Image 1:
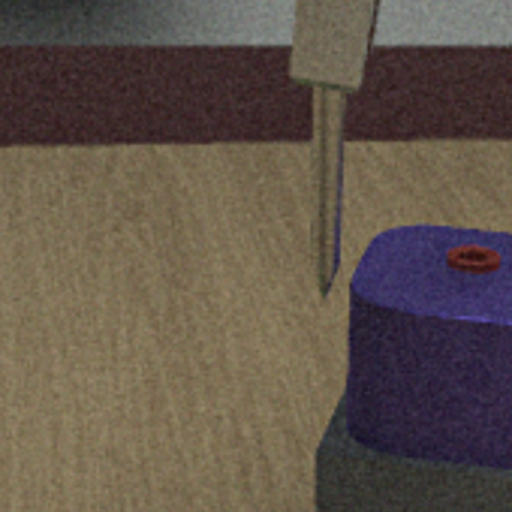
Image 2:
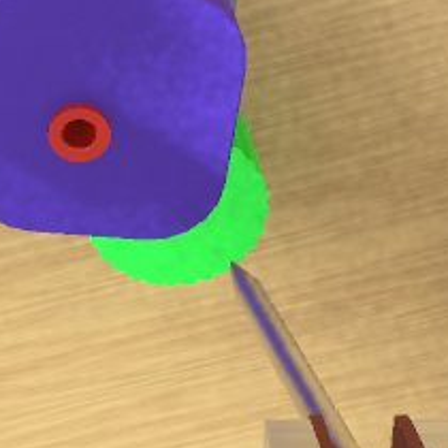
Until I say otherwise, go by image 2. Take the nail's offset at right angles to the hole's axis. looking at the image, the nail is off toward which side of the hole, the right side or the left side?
the right side
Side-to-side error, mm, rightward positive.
22.2 mm
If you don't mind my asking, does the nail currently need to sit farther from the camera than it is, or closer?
closer
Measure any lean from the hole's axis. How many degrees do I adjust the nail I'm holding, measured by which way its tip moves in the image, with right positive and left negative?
11°
